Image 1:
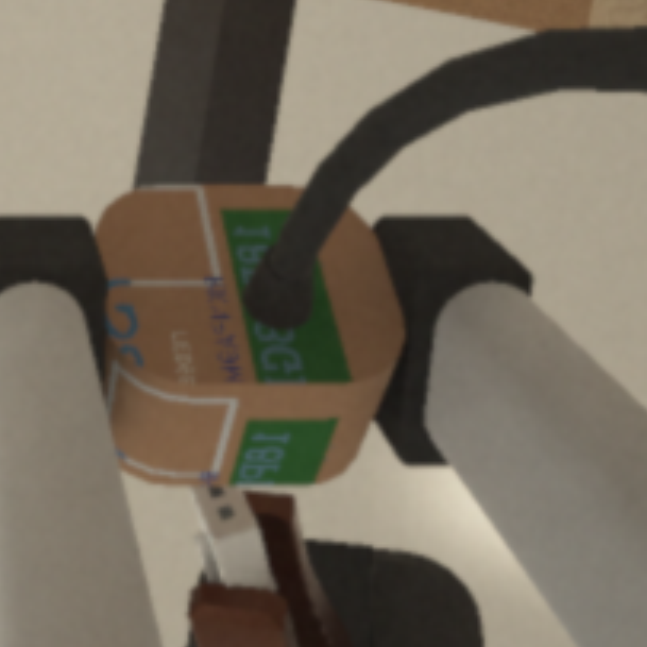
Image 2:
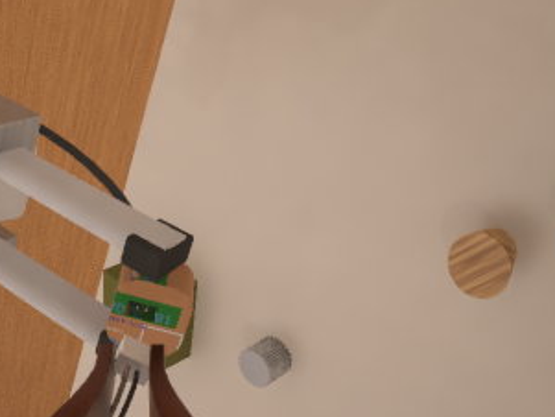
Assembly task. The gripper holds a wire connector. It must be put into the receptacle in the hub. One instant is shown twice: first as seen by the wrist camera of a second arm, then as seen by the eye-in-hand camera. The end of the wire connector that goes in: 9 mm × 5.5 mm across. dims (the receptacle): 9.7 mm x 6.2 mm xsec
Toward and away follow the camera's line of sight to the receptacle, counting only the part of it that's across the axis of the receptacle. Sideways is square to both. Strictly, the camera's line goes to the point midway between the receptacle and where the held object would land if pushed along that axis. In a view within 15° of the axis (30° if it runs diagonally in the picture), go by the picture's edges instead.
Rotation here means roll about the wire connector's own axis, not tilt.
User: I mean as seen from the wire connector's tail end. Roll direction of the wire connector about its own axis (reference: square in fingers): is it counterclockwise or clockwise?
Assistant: clockwise

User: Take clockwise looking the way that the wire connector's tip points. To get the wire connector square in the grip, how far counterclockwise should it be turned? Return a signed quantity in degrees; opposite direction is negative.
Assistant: 28
